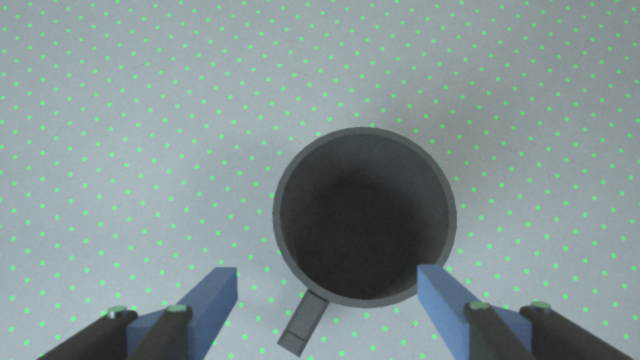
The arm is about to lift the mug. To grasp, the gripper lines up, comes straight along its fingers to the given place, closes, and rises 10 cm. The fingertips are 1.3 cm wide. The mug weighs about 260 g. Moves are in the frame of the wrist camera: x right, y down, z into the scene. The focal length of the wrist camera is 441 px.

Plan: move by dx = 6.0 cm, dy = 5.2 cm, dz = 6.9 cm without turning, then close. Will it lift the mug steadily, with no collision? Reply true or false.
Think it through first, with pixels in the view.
Open fingertips: (378, 353) and (504, 352)
Their height above the table: 5.4 cm
Way in: clear.
Between the pads: nothing. They close 2.0 cm to the side of it.
Answer: false
